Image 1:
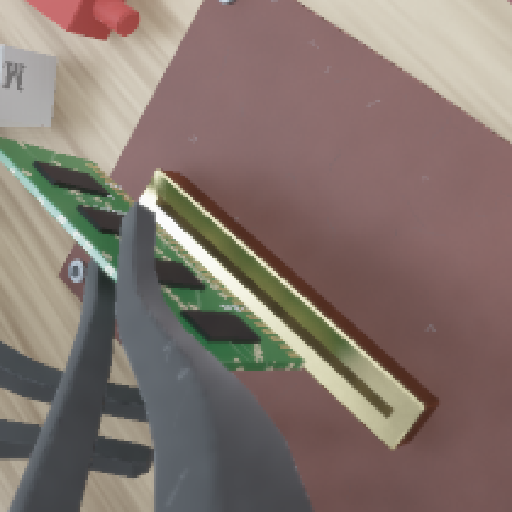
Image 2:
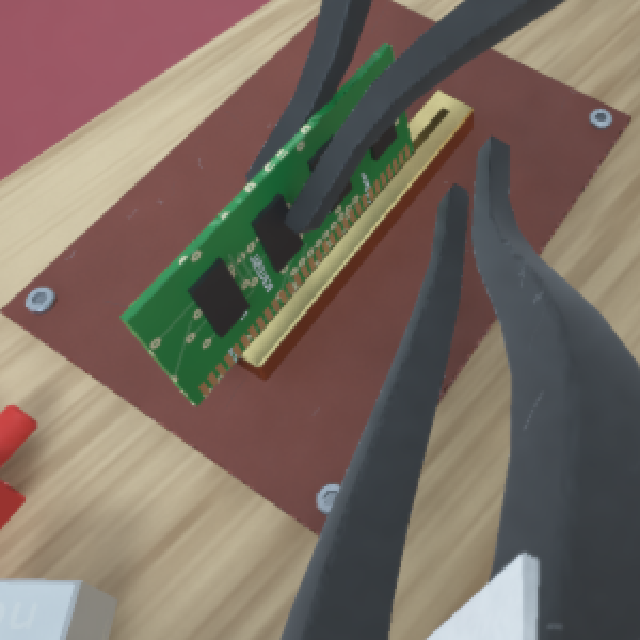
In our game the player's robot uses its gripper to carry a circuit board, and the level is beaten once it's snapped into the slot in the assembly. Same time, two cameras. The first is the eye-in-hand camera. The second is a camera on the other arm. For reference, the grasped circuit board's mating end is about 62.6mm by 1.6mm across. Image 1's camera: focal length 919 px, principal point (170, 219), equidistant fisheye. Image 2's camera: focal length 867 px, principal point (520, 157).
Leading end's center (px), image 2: (313, 264)

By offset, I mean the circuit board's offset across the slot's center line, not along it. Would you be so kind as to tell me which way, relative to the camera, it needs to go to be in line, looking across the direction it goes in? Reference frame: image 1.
Toward the camera

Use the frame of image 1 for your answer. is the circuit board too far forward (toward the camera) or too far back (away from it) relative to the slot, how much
too far back, 13.8 mm
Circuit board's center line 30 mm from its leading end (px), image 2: (271, 165)
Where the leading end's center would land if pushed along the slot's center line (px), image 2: (316, 276)

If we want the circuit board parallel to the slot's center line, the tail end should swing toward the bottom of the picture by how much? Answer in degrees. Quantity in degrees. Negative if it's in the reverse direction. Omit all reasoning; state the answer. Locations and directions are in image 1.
5

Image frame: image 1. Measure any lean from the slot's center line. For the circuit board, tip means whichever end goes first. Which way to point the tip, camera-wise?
Toward the camera.

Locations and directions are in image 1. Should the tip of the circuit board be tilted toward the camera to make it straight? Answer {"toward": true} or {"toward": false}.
{"toward": true}

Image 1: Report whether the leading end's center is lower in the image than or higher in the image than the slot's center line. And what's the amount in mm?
Higher, 8.0 mm

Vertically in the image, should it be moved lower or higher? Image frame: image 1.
Lower
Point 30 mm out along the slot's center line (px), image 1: (155, 304)
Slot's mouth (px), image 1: (264, 298)
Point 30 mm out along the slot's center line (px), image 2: (341, 118)

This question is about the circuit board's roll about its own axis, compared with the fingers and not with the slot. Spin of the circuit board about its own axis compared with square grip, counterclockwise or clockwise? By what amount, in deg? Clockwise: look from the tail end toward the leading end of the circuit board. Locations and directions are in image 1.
Counterclockwise, 10°
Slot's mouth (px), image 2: (358, 211)
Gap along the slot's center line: 4.4 mm
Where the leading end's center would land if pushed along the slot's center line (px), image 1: (202, 256)
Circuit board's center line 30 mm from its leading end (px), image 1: (79, 237)
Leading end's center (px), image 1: (188, 256)
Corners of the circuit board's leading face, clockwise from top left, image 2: (404, 152), (411, 155), (202, 402), (195, 397)
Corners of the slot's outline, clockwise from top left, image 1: (161, 197), (391, 407), (384, 416), (156, 205)

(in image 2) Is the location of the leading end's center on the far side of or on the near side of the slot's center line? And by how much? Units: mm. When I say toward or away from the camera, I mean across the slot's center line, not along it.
Near side, 12.0 mm

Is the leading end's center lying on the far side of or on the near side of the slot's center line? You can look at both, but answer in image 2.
Near side
